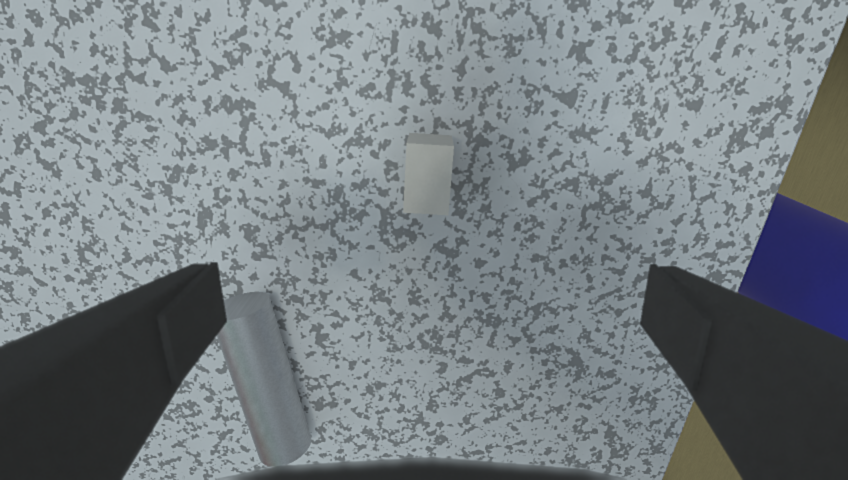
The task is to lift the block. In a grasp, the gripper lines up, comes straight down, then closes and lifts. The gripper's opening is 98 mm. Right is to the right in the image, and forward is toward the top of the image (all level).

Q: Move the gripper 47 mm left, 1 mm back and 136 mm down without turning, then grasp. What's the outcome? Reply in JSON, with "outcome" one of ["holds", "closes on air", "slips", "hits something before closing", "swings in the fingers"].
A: {"outcome": "hits something before closing"}

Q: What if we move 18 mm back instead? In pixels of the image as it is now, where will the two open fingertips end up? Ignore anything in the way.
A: [233, 356] and [632, 359]

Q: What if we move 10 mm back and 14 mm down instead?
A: [248, 303] and [617, 305]
